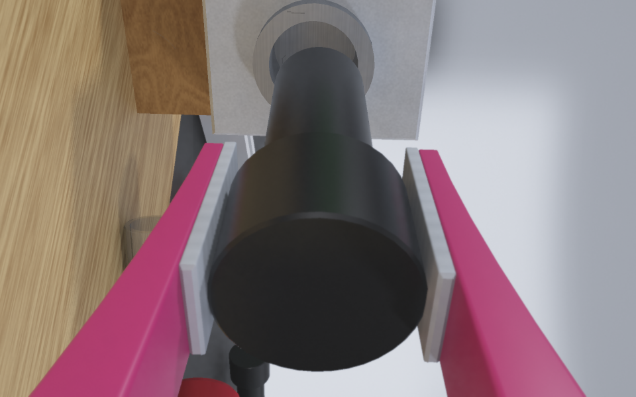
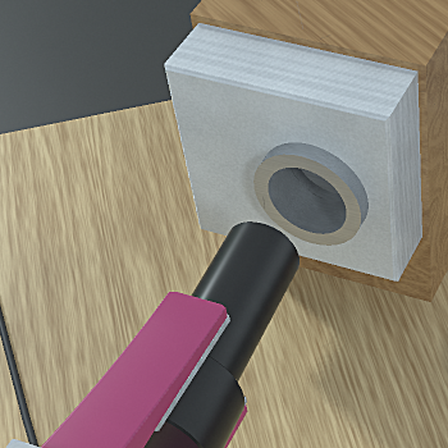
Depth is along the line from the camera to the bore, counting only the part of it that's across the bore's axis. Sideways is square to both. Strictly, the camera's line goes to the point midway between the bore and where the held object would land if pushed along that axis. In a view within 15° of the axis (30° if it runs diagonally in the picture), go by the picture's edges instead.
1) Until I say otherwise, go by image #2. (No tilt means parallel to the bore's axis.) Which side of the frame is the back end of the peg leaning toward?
Right
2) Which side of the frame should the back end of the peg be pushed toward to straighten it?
Left
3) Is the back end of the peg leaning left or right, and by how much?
Right, 3°
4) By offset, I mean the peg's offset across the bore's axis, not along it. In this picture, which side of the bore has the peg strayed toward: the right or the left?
It has strayed toward the left.
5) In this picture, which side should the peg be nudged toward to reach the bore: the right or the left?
It should be nudged toward the right.
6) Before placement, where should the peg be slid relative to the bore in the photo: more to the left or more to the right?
It should be slid more to the right.
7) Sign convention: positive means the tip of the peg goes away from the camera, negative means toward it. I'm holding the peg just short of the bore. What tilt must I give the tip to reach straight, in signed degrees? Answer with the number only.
-3
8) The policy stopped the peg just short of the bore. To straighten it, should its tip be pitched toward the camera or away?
Its tip should be pitched toward the camera.
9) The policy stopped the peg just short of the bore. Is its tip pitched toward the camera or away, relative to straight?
Its tip is pitched away from the camera.
